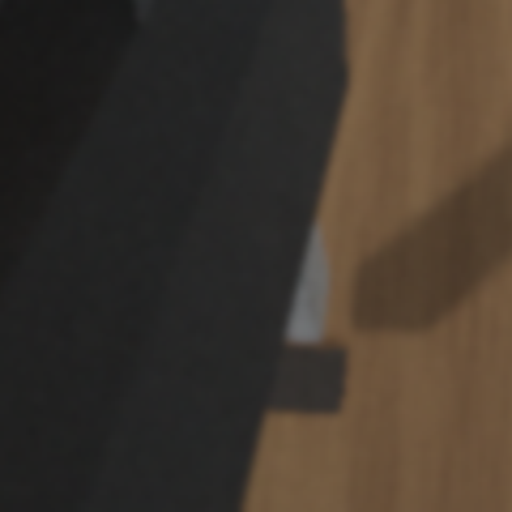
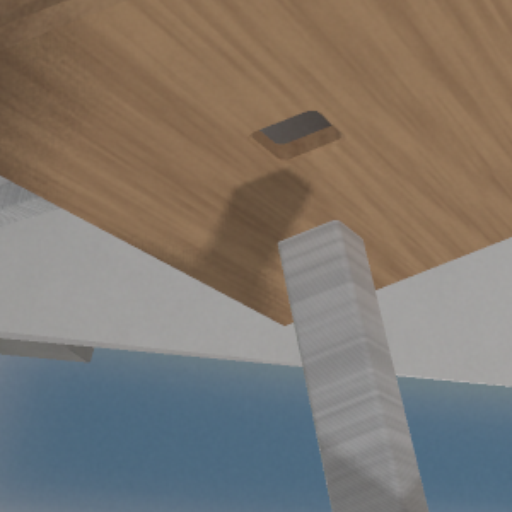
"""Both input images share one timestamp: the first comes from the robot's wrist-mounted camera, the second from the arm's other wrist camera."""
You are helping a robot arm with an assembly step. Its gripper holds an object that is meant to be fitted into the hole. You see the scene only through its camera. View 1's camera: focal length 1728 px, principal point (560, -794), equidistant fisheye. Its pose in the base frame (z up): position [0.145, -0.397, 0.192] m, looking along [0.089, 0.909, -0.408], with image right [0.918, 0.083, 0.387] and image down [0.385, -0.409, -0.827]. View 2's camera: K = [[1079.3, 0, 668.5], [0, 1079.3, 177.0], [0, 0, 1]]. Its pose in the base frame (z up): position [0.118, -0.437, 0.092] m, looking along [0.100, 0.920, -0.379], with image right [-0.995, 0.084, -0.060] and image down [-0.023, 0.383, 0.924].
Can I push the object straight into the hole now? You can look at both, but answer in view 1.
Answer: Yes. It's lined up and straight, so push it straight in.
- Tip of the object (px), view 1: (282, 302)
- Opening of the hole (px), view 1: (300, 371)
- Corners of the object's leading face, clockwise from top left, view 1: (245, 263), (330, 269), (322, 342), (234, 335)
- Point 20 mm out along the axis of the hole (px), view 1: (273, 273)
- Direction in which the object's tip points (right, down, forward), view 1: [0.00, 0.90, 0.44]
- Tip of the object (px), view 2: (321, 242)
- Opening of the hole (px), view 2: (298, 138)
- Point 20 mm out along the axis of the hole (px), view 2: (330, 286)
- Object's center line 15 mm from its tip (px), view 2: (348, 361)
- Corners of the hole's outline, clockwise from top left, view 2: (248, 136), (314, 110), (345, 140), (283, 164)
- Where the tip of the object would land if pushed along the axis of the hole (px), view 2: (298, 139)
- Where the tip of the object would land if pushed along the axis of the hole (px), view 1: (301, 369)

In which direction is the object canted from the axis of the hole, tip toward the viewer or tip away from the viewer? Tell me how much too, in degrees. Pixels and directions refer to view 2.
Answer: 0 degrees
